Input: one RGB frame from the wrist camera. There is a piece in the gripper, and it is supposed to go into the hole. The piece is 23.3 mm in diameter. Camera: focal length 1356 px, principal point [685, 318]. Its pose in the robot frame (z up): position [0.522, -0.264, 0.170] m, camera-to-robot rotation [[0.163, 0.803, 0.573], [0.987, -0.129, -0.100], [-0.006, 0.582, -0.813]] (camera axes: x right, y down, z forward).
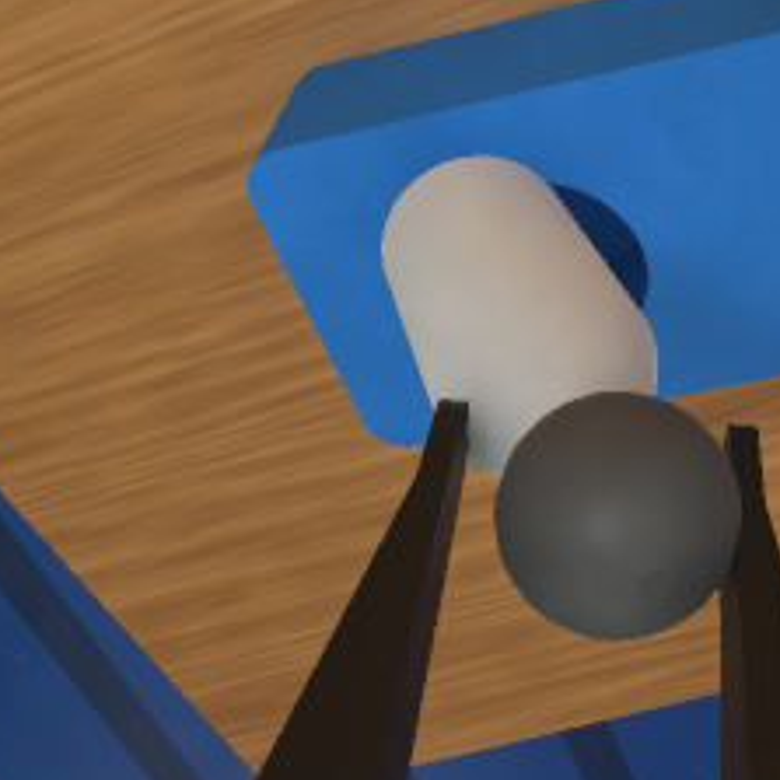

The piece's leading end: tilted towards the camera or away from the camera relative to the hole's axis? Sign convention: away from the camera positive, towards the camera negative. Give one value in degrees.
14.1
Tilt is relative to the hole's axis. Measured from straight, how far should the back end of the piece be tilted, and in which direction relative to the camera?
14.1°, away from the camera
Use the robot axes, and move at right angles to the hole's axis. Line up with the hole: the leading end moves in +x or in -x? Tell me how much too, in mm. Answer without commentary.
+x, 8.7 mm
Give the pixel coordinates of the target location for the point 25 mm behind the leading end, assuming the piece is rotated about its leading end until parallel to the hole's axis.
[446, 367]
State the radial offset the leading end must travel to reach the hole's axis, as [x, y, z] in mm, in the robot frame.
[8.7, 5.6, 0.0]
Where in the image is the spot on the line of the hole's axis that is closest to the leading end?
[536, 295]
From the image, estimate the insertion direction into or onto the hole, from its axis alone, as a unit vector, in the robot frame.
[0.00, 0.00, -1.00]
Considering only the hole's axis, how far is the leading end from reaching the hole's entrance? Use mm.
4.2 mm
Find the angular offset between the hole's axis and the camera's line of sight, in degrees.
34.4 degrees
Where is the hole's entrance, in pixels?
[539, 276]
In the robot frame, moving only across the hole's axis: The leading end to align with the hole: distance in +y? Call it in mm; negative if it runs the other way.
5.6
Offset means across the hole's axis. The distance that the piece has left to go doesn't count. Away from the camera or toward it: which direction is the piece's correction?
Away from the camera.
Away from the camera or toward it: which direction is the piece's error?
Toward the camera.
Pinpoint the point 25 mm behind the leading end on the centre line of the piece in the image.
[520, 329]
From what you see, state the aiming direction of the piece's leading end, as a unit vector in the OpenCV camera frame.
[-0.32, -0.41, 0.85]
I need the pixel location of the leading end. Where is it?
[476, 244]
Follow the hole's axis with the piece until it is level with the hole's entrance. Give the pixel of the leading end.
[480, 226]
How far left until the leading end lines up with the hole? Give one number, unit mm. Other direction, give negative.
-8.6
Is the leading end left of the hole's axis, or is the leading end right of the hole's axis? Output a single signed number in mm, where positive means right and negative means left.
-8.6
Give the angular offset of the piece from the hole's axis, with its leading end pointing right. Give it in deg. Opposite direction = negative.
-16.4
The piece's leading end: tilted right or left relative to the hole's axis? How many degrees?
Left, 16.4 degrees
